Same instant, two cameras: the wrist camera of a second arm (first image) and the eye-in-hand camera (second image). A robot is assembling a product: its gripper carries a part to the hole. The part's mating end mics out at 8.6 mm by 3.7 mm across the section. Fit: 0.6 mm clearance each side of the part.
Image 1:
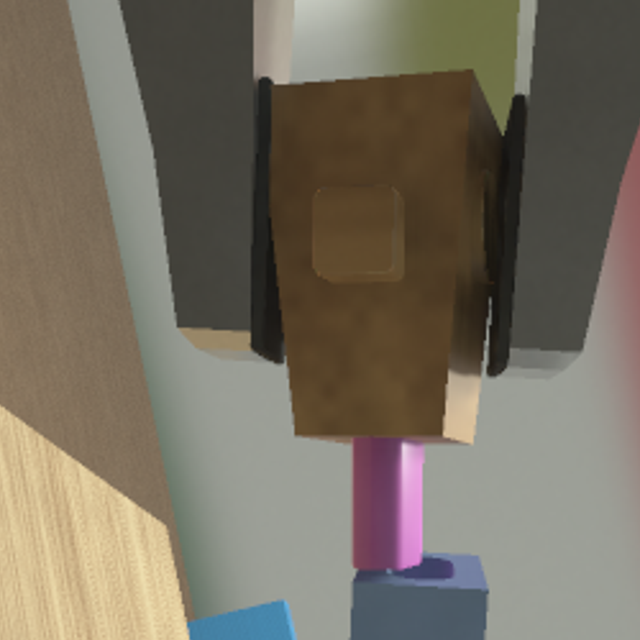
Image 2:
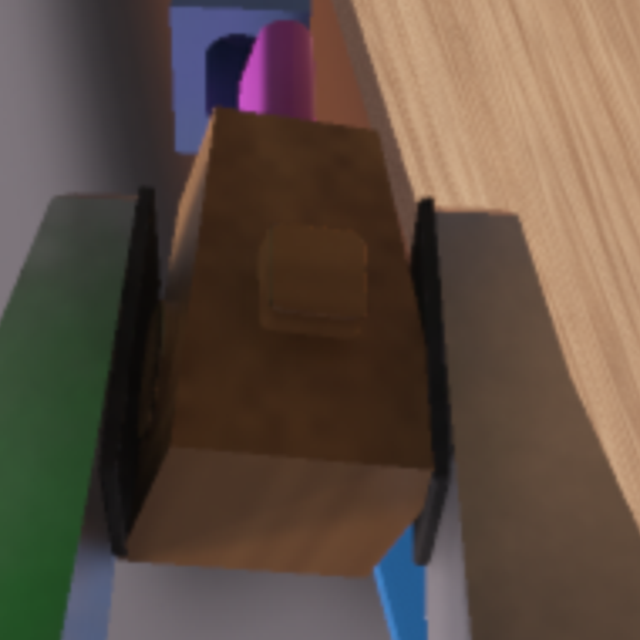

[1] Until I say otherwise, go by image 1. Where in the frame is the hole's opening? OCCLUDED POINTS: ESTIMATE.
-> (421,567)

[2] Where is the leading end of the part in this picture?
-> (387,565)

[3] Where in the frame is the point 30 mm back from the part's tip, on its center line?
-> (392,127)

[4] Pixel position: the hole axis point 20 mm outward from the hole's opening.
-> (437,289)

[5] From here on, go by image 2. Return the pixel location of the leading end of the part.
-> (276,59)

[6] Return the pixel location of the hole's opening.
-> (240,85)

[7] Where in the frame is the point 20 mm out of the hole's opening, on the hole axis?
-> (218,334)

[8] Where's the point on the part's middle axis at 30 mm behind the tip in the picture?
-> (277,509)

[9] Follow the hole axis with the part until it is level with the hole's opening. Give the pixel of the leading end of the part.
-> (276,54)

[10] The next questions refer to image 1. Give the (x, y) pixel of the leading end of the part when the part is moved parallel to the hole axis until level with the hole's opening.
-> (387,573)

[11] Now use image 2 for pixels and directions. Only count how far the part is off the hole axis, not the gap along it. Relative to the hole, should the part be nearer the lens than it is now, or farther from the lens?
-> Farther

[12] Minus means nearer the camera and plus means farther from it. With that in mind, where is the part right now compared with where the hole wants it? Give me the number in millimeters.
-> -3.2 mm

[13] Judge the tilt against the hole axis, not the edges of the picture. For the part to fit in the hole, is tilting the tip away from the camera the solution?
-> Yes

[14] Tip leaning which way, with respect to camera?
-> Toward the camera.

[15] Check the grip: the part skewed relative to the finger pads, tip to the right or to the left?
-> Left

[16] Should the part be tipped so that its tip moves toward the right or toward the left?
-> Its tip should move toward the right.

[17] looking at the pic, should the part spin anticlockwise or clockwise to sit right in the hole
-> anticlockwise

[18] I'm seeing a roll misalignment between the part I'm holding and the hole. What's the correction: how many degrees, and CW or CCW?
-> 13° CCW

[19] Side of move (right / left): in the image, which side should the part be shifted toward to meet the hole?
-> Left

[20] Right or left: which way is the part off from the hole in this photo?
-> It's off to the right.

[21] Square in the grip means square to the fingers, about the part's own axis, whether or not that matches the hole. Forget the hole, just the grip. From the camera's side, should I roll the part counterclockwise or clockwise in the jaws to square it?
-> counterclockwise

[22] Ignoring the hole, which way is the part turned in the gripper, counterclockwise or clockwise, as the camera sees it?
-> It's turned clockwise in the gripper.

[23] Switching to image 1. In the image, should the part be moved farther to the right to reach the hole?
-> Yes

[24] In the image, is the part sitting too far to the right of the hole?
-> No
